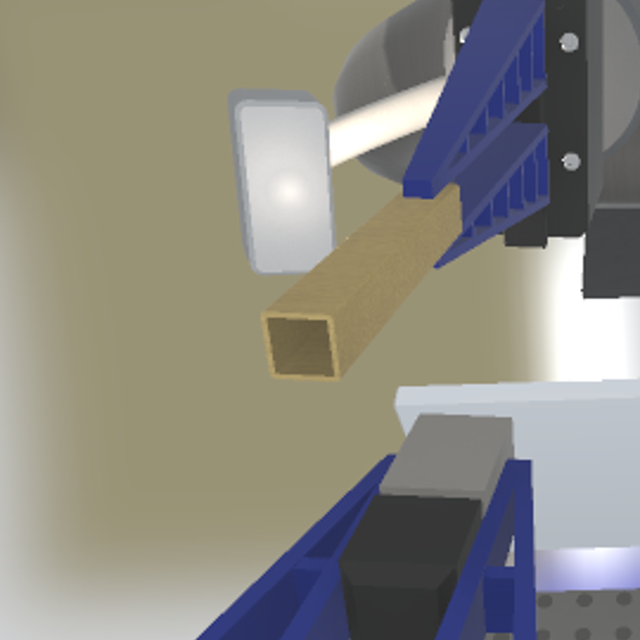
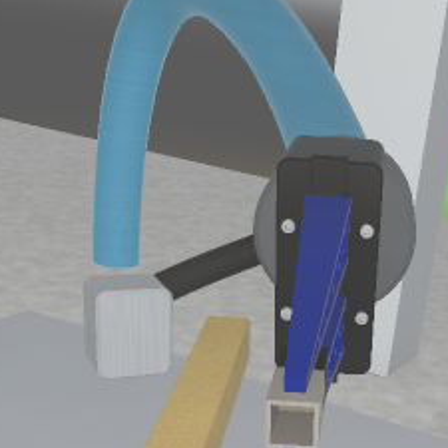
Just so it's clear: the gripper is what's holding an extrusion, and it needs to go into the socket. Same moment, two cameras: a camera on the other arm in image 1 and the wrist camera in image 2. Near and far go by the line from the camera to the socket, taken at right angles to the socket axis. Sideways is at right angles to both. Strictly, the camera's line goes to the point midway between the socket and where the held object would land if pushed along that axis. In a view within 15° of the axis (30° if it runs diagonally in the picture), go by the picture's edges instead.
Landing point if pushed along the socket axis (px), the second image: (229, 335)
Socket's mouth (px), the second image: (292, 425)
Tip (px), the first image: (300, 347)
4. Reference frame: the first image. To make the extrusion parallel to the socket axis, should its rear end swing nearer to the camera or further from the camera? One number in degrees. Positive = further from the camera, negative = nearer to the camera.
-0.5
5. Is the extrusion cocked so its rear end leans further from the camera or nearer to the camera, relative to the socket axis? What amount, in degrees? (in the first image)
0.5° further
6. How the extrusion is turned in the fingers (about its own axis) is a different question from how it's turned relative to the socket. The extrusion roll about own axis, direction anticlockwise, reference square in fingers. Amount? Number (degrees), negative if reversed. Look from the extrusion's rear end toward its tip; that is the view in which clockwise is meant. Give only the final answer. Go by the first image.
0.0
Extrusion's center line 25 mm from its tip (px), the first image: (356, 290)
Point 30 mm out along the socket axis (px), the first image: (504, 372)
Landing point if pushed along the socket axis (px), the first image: (297, 351)
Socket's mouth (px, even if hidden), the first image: (469, 455)
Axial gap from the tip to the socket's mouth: 1.4 mm
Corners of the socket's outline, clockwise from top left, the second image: (270, 404), (314, 407), (313, 446), (270, 443)
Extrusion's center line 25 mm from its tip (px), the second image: (211, 380)
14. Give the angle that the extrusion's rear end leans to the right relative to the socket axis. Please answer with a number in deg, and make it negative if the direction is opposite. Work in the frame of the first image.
1.1
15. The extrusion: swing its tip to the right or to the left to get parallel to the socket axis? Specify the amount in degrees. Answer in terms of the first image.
1.1° right
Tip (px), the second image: (228, 337)
